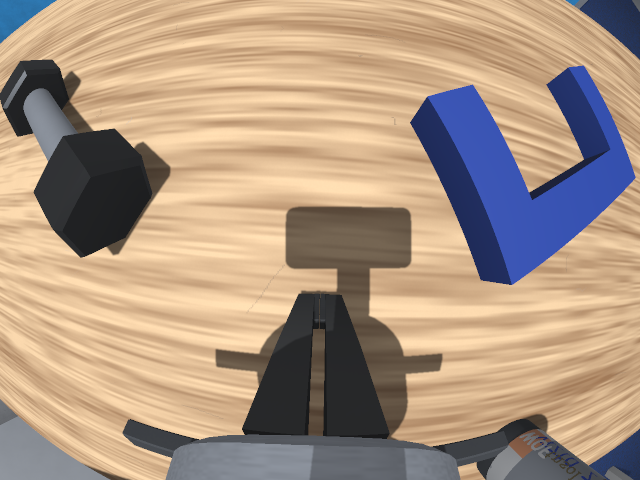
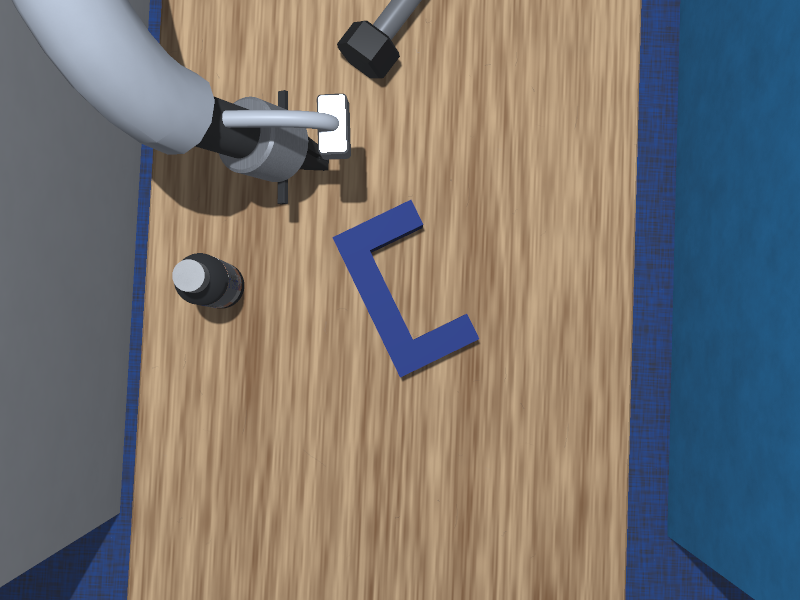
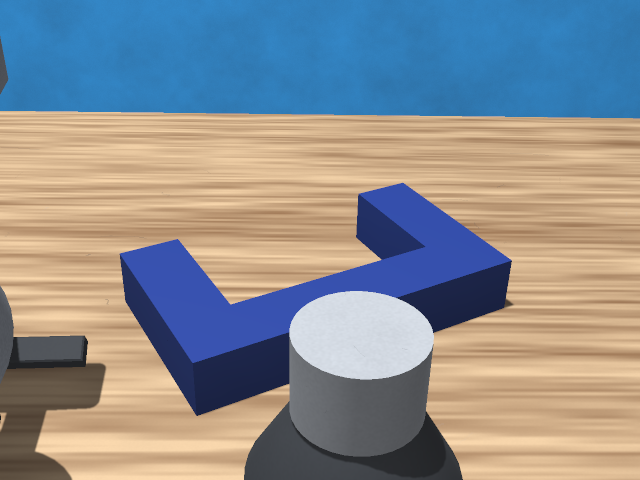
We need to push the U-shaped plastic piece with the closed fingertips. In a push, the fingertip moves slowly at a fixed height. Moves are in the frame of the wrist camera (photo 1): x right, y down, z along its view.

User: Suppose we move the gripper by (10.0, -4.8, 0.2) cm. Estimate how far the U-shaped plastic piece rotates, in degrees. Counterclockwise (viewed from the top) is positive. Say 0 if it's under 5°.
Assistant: 0
